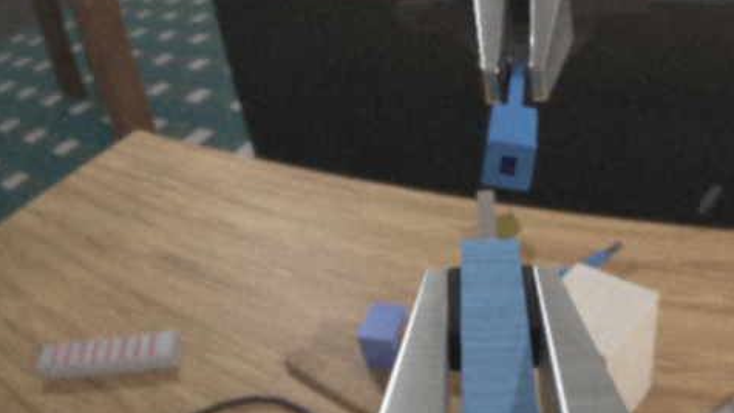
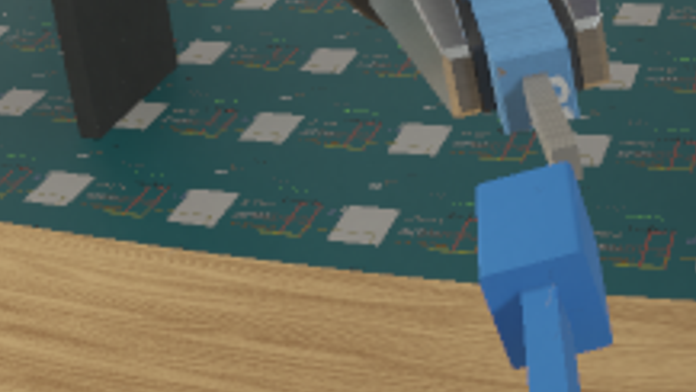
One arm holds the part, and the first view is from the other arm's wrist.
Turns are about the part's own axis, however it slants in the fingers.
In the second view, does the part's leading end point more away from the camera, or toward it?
Away

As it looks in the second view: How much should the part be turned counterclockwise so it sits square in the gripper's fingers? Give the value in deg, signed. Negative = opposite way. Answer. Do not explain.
-13.1
